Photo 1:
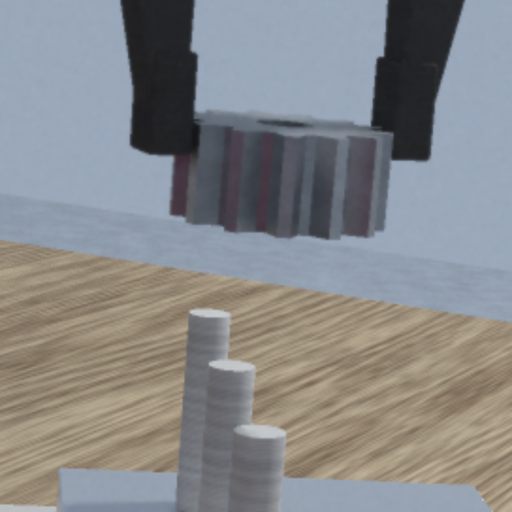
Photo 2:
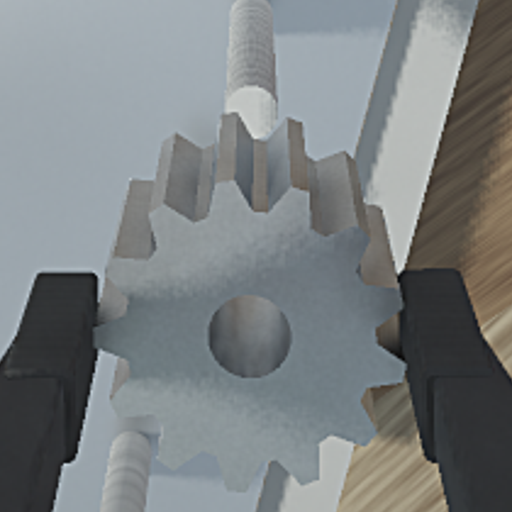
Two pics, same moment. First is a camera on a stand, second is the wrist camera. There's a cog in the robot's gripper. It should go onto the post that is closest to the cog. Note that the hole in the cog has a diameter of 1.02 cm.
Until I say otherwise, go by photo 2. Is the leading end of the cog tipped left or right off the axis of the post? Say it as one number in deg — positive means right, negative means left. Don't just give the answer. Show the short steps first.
Leading end at (250,248)
10 mm back along its center line: (250,296)
If it were straight, that would be at (250,296)
The difference has a component of 0.5 px left
At about 7.72 px/mm, that's 0.5 / 7.72 = 0.1 mm
Its rear end leans asin(0.1 / 10) = 1° that way, so its leading end points right
Answer: 1
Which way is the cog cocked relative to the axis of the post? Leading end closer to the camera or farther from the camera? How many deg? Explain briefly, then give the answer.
Leading end at (250,248)
10 mm back along its center line: (250,296)
If it were straight, that would be at (250,296)
The difference has a component of 0.0 px farther from the camera
At about 7.67 px/mm, that's 0.0 / 7.67 = 0.0 mm
Its rear end leans asin(0.0 / 10) = 0° that way
Answer: 0 degrees
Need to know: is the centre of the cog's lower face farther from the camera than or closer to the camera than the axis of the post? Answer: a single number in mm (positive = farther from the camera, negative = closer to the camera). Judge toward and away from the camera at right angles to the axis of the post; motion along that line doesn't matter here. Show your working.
Photo 2: leading end at (250,248), post at (251,112)
Photo 1: leading end at (276,220), post at (260,431)
Let g be the gap along the axis, d the offset away from photo 2's camera, and s the offset to the right in photo 2
s ≈ -0.1 mm
In photo 2 it looks 17.1 mm out along the axis: 0.44 g + 0.9 d = 17.1
In photo 1 it looks 37.4 mm out along the axis: 0.97 g + 0.23 d - 0.1 s = 37.4
Solving: g = 38.5 mm, d = 0.2 mm
Answer: 0.2
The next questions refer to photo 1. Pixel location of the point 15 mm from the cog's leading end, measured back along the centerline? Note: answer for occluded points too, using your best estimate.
(283,136)
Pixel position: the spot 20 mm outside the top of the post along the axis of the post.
(268,323)
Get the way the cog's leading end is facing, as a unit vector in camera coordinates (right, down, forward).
[-0.09, 0.98, 0.20]
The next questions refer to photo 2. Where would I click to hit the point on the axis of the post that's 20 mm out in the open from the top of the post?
(251,173)
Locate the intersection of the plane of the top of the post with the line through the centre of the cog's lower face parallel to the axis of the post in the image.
(250,114)
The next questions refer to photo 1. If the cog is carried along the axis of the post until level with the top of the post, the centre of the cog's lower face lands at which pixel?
(260,431)
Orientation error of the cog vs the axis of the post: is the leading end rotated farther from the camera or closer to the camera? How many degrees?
0 degrees
